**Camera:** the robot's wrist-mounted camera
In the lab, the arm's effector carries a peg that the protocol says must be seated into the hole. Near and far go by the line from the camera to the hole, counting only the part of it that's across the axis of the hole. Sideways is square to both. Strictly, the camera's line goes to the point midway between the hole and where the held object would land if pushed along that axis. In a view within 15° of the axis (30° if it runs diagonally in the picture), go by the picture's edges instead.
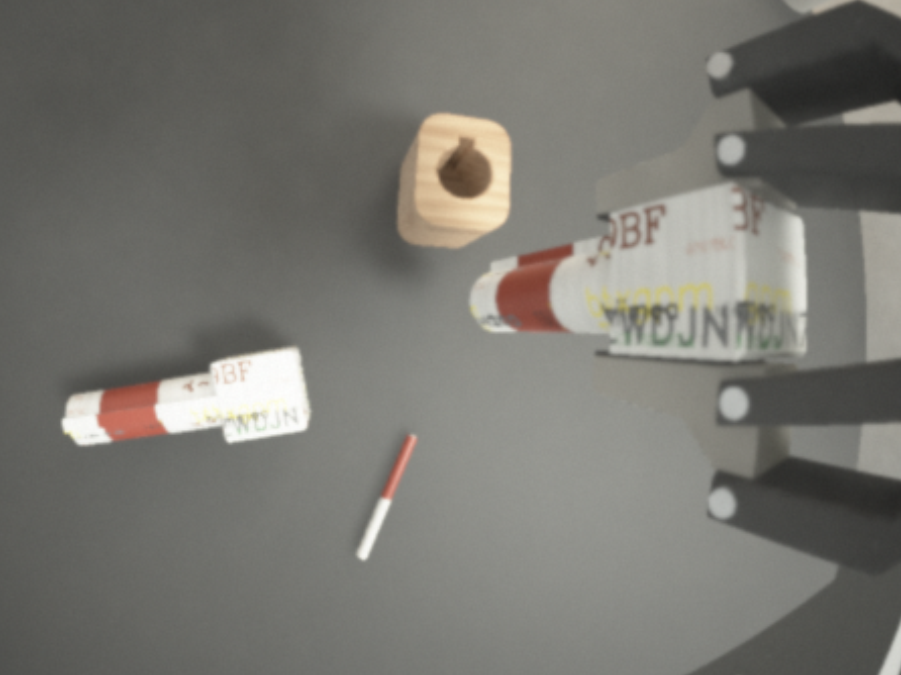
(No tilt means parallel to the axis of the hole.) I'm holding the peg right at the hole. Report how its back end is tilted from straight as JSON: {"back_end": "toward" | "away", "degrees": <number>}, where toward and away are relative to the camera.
{"back_end": "away", "degrees": 8}
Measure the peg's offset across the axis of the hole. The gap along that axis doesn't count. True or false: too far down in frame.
True
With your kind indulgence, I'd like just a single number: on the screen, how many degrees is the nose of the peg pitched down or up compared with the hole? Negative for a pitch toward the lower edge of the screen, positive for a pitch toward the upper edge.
+4°
